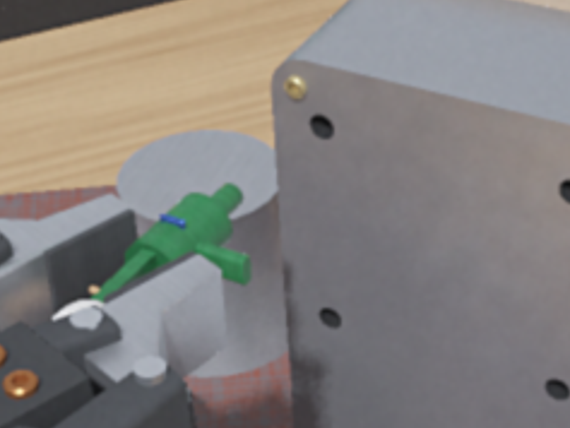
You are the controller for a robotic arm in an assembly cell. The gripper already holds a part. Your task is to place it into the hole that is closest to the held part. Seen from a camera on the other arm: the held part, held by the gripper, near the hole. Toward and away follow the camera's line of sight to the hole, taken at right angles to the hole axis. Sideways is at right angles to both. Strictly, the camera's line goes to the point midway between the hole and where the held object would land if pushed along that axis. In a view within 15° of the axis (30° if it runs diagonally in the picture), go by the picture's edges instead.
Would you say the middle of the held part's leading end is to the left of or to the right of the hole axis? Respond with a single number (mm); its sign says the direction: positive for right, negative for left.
-2.7

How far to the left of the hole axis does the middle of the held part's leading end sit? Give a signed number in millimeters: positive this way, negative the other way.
+2.7

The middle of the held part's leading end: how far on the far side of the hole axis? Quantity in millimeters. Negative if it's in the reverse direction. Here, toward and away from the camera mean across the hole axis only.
-0.8

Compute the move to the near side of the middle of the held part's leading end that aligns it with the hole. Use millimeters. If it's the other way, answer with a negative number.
-0.8
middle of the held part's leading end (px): [232, 193]
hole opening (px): [321, 127]
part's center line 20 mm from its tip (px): [166, 257]
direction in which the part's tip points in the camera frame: [0.52, -0.60, 0.61]

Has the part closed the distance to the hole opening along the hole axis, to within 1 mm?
no
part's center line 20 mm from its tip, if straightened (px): [167, 258]
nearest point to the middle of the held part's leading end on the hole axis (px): [242, 207]
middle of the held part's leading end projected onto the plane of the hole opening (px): [313, 113]
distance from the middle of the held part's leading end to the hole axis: 2.9 mm
